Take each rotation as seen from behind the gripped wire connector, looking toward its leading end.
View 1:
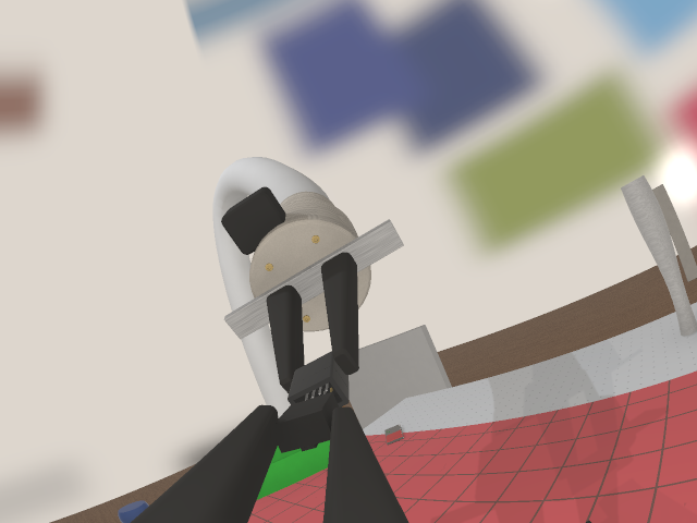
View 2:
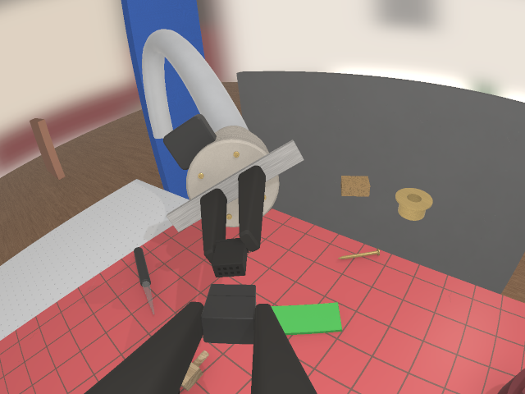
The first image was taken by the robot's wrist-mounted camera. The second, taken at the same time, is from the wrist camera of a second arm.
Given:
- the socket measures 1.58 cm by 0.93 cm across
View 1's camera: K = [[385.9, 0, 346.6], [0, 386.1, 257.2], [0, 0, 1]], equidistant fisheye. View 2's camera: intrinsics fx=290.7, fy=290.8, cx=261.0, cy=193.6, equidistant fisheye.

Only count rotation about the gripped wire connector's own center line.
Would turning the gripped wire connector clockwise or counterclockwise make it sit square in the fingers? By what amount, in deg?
clockwise, 21°
